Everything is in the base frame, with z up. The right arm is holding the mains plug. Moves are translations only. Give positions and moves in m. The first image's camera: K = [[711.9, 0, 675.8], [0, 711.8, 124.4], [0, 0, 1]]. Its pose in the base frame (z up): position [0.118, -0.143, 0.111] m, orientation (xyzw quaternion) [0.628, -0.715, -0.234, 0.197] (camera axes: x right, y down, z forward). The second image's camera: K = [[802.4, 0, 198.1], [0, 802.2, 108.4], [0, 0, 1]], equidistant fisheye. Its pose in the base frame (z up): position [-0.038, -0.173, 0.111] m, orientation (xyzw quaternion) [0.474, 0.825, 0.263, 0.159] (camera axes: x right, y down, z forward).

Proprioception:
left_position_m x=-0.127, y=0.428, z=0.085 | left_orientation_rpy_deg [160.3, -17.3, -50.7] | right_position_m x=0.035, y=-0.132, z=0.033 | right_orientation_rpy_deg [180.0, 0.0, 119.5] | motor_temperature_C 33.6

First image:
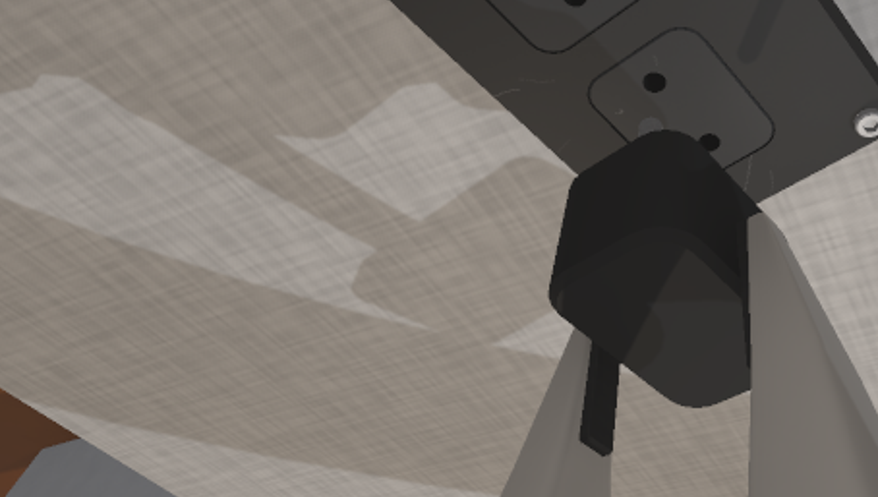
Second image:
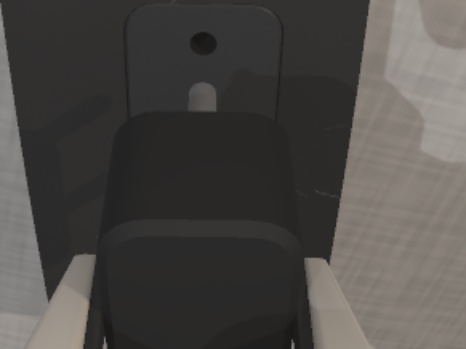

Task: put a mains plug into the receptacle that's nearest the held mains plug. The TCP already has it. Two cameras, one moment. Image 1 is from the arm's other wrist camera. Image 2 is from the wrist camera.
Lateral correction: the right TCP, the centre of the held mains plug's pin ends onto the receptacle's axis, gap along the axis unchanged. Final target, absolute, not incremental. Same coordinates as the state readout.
x=0.035, y=-0.132, z=0.033
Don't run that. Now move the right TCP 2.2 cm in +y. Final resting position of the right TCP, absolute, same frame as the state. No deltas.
x=0.035, y=-0.110, z=0.033
